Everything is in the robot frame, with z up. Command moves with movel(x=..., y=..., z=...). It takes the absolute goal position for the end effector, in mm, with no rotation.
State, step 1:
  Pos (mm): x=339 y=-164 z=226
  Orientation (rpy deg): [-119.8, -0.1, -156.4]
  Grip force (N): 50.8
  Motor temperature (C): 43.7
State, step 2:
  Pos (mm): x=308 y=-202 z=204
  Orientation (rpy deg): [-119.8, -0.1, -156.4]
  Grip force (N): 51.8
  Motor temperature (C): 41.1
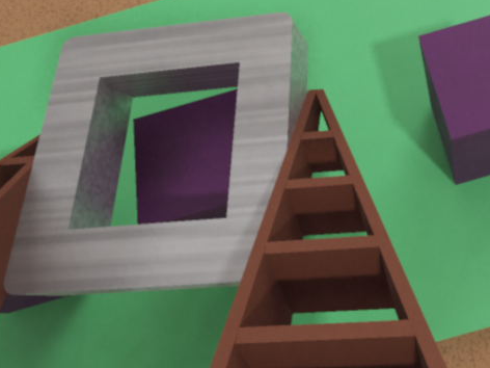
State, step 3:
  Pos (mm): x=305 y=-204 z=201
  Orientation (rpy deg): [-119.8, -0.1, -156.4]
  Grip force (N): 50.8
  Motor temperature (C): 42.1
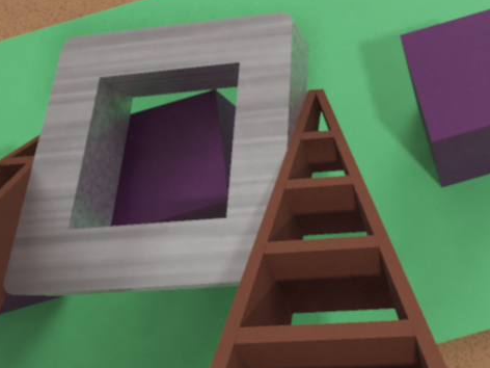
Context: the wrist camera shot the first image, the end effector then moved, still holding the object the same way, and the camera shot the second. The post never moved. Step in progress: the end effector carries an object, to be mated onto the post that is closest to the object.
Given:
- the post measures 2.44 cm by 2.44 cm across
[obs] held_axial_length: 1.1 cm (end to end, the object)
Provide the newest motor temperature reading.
42.1 C
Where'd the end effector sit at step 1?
x=339 y=-164 z=226
